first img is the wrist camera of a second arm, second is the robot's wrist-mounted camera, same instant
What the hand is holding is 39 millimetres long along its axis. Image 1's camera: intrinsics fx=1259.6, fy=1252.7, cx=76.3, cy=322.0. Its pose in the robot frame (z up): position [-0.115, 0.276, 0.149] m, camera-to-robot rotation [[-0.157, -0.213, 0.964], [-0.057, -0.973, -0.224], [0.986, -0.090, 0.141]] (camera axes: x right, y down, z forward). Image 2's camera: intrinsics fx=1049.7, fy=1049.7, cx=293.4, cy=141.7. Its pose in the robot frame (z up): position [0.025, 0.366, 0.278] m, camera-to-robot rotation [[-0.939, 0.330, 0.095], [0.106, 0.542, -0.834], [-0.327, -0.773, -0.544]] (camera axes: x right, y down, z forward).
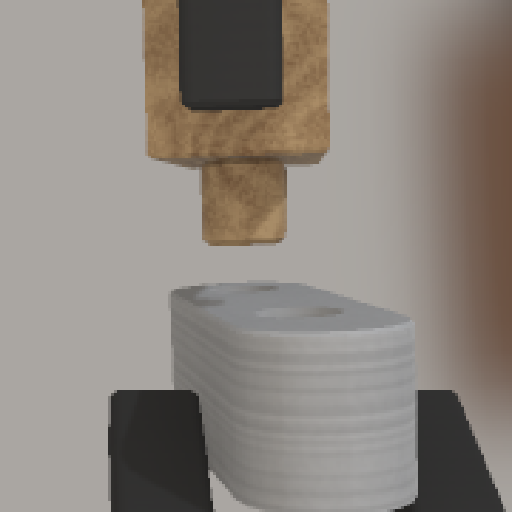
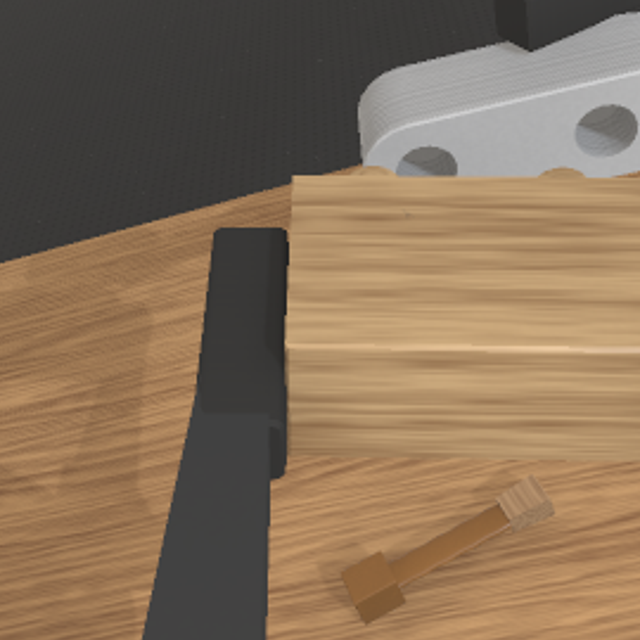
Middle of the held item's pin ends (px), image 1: (248, 240)
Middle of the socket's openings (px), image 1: (267, 299)
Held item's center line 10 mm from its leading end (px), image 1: (246, 149)
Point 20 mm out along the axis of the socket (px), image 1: (261, 109)
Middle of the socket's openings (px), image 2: (515, 151)
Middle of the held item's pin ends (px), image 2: (465, 189)
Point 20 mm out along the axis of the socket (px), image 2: (543, 242)
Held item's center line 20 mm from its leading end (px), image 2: (483, 286)
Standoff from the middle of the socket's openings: 5.9 mm
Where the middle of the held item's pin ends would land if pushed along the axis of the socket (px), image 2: (459, 164)
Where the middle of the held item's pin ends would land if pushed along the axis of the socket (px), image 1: (250, 292)
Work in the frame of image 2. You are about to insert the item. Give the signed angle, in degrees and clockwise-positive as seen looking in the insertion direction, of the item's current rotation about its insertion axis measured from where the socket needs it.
+15°
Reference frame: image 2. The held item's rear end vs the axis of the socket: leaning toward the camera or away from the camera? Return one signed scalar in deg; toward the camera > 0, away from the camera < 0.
+1
